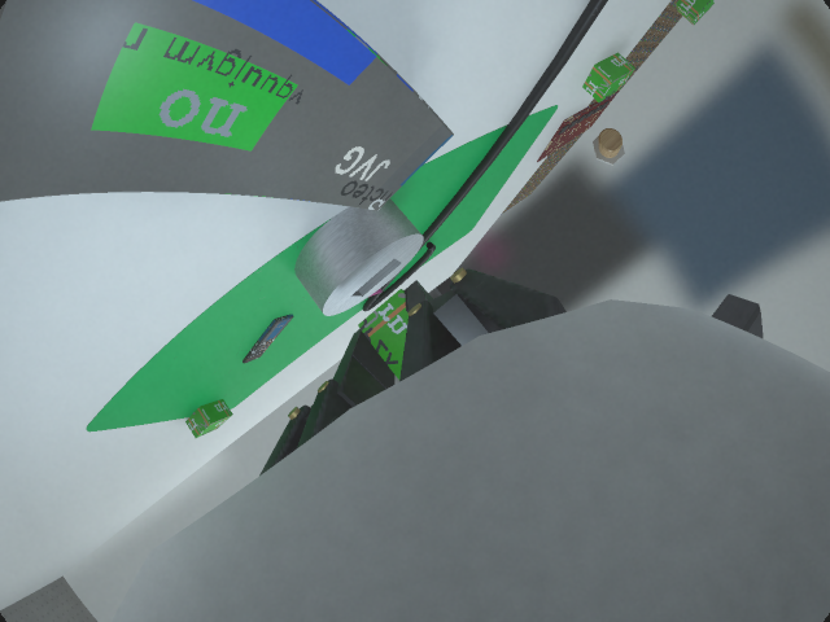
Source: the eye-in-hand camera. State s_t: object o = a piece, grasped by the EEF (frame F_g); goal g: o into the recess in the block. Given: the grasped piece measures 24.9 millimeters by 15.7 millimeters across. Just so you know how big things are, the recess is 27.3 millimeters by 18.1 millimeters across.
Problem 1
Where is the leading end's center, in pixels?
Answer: (383, 307)
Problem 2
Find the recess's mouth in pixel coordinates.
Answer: (377, 278)
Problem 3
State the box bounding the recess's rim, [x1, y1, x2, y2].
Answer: [350, 258, 402, 296]
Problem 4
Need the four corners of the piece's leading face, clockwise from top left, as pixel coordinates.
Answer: (357, 325), (400, 288), (408, 291), (369, 324)
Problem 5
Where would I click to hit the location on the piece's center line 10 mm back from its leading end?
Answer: (397, 325)
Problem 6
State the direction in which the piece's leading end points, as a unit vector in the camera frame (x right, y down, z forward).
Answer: [-0.61, -0.78, 0.13]
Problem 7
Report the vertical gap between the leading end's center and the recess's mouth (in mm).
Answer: 15.0
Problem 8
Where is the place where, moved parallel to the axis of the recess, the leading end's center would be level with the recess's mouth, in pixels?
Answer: (364, 282)
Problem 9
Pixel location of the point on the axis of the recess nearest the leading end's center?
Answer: (396, 302)
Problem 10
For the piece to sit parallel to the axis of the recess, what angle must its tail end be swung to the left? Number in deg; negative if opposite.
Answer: -1
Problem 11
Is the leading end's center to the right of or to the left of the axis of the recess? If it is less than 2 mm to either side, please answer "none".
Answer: Left
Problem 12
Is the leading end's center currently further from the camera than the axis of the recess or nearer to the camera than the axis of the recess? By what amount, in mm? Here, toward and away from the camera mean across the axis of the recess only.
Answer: Can't tell exactly from this view: probably between 13.0 mm nearer and 1.0 mm nearer. I'd look again from closer, or from another side.
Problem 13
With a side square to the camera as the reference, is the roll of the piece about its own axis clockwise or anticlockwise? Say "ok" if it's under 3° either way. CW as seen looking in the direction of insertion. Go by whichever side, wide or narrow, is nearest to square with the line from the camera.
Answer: Anticlockwise
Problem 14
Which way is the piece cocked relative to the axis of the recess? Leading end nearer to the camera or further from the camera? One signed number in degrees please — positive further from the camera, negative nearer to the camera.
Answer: 3
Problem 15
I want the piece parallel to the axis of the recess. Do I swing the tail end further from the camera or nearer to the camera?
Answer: Further
